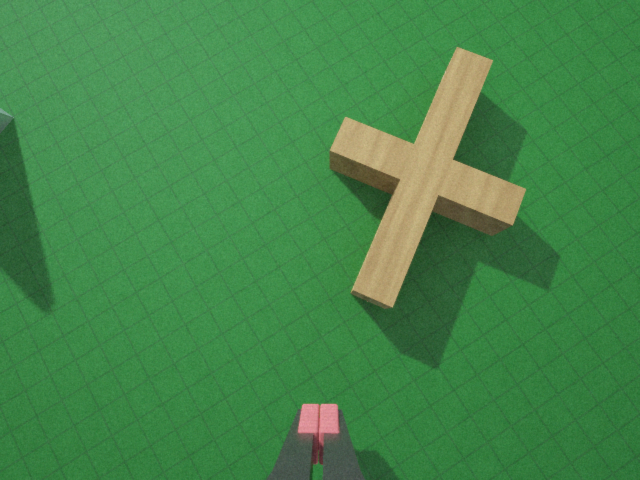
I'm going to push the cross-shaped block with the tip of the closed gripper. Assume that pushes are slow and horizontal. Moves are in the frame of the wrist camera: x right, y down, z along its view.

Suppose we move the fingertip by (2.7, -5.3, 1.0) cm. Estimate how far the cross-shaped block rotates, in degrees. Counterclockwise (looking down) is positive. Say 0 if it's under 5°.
0

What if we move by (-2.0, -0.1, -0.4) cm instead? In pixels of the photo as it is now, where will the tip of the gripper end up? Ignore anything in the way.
(256, 419)
